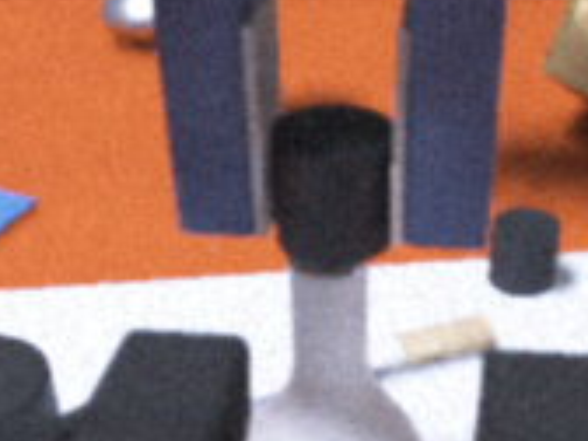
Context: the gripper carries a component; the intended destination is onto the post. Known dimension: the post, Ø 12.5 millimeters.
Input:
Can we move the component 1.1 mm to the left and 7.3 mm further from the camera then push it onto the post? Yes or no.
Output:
Yes. It's already straight, so go ahead.
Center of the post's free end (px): (328, 254)
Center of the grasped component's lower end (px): (335, 236)
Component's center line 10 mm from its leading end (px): (334, 171)
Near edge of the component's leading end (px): (336, 269)
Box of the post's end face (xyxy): [286, 232, 369, 277]
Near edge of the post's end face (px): (328, 277)
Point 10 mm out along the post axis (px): (326, 195)
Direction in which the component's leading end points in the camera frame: [0.02, 0.79, 0.62]
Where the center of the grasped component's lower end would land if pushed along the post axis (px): (336, 281)
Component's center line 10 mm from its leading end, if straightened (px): (334, 171)
